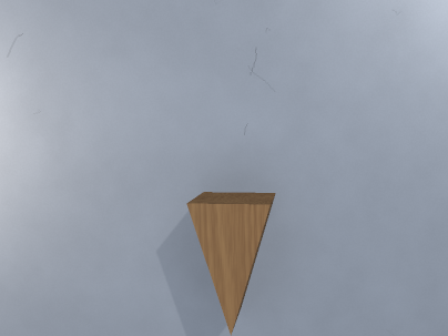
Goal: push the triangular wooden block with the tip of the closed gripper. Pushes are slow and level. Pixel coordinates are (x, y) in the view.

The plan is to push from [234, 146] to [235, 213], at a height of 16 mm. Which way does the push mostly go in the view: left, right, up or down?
down

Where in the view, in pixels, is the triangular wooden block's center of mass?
[235, 240]

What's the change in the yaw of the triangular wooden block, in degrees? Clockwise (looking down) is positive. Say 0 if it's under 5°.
0
